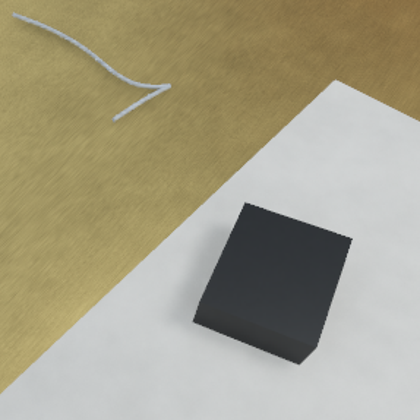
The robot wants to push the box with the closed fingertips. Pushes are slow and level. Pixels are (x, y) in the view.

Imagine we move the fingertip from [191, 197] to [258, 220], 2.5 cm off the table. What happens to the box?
It slides, and turns clockwise by about 15° (seen from above).
